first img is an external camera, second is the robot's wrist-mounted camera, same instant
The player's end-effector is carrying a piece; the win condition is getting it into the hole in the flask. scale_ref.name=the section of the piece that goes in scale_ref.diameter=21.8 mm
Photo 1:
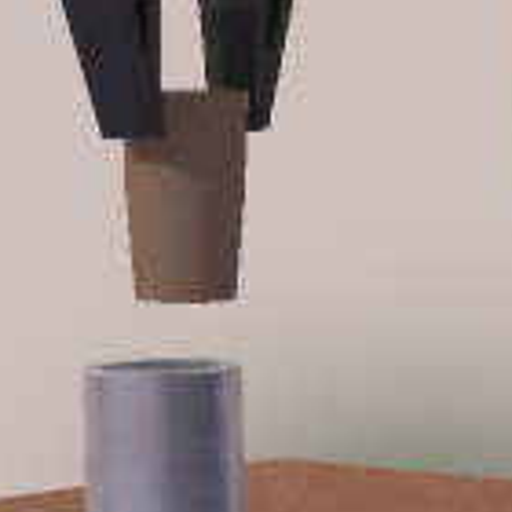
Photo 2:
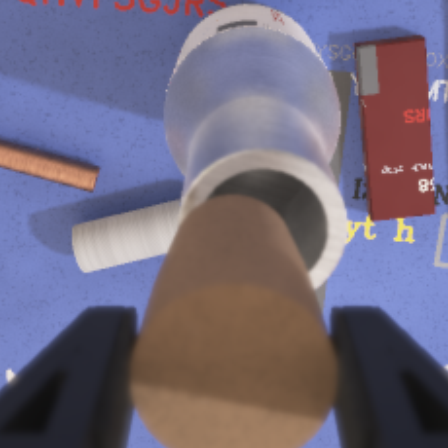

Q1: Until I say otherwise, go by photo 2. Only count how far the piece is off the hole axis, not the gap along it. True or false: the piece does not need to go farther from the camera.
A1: False
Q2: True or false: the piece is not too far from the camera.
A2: True
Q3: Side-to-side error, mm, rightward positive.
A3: -5.0 mm
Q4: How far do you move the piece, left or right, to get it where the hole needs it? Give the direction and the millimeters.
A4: 5.0 mm right
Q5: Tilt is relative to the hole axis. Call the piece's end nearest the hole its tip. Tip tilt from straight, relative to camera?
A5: 2° away from the camera.
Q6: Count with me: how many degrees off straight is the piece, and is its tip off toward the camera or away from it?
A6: 2 degrees, away from the camera.
